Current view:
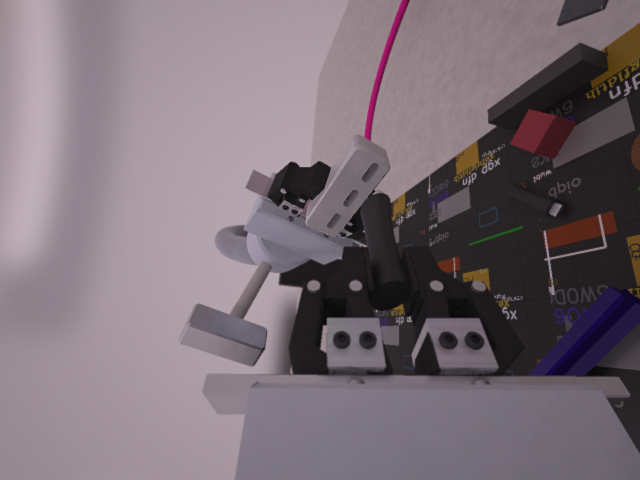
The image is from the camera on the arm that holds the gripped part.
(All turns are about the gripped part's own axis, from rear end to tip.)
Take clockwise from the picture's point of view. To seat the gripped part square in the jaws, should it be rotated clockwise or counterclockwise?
Counterclockwise
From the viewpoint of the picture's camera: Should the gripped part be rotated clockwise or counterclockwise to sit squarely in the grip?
Counterclockwise
